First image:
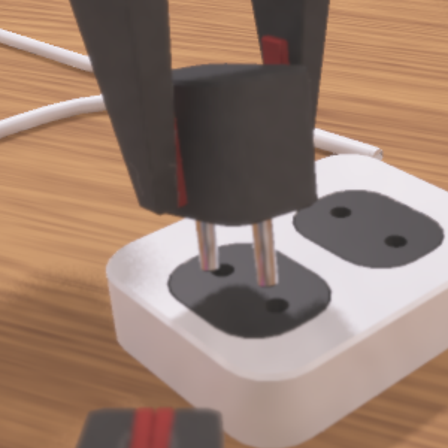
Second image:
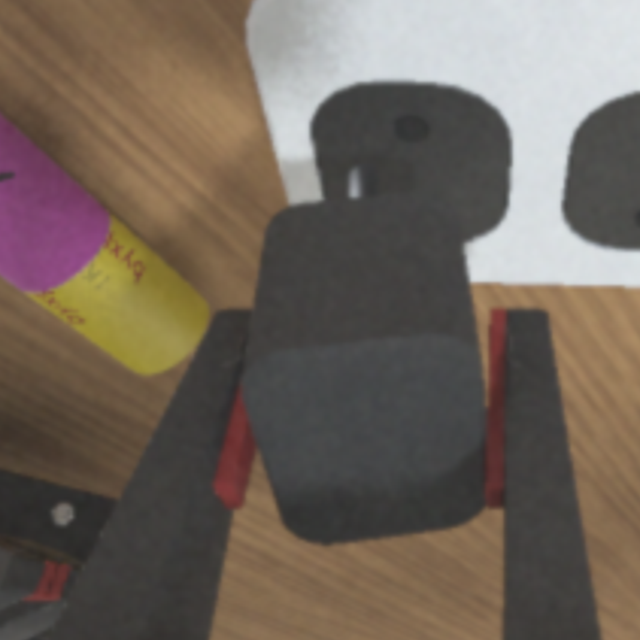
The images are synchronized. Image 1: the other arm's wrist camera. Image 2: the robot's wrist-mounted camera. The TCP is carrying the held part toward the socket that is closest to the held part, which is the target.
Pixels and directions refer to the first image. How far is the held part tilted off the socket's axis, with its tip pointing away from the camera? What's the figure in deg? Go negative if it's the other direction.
-16
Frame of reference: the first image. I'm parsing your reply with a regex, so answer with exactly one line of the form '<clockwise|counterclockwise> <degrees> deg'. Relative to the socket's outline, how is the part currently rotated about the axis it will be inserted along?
counterclockwise 2 deg
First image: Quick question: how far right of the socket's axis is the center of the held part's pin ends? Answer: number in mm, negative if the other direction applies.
-2.2
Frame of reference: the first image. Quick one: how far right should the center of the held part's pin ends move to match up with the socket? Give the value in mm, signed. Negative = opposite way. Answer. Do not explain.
2.2
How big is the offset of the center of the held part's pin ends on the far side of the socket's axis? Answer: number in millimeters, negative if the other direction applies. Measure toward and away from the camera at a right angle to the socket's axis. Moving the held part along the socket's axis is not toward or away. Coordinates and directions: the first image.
-6.7
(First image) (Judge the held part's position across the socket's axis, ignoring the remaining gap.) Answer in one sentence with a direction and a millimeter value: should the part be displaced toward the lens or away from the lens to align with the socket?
It should be displaced 6.7 mm away from the lens.
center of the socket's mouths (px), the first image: [248, 287]
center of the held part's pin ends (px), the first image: [238, 276]
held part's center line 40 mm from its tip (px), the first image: [217, 86]
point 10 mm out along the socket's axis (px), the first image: [246, 249]
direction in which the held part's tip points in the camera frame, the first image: [0.08, 0.93, 0.36]
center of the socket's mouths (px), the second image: [414, 173]
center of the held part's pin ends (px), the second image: [373, 226]
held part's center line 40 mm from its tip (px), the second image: [376, 434]
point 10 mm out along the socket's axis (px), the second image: [409, 223]
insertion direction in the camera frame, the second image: [0.00, -0.78, 0.63]
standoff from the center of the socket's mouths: 7.6 mm
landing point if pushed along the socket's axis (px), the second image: [378, 189]
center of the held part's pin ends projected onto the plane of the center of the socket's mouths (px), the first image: [239, 305]
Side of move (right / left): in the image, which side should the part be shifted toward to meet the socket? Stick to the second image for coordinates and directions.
Right
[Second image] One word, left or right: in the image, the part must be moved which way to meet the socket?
right
